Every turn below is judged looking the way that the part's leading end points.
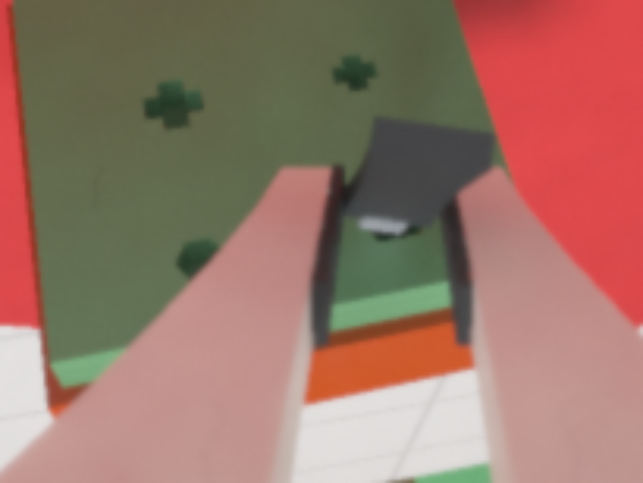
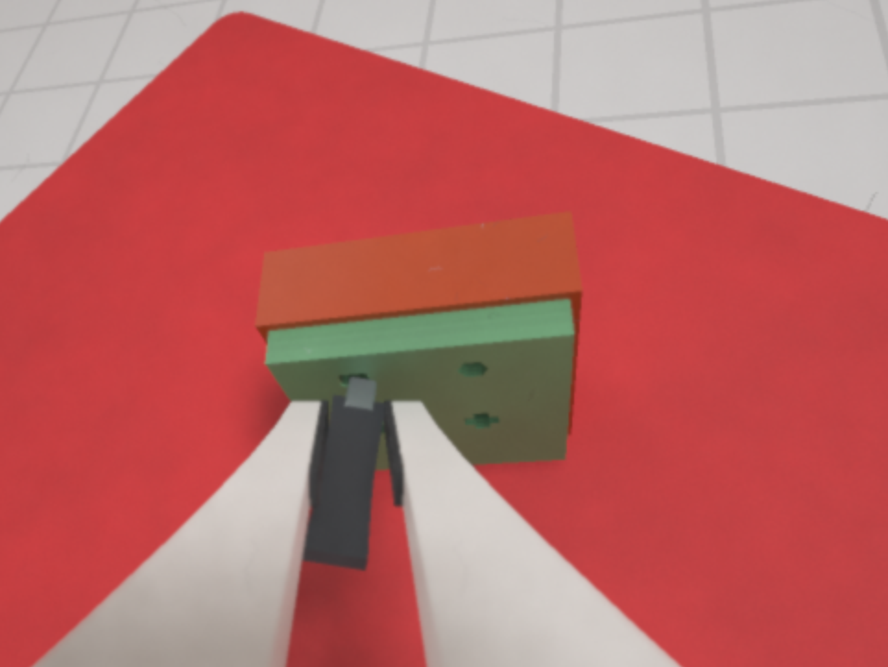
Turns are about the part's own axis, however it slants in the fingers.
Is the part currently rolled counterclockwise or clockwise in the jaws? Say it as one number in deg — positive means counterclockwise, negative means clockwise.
-7
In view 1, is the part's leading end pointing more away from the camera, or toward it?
Away
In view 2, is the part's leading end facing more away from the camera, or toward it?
Away
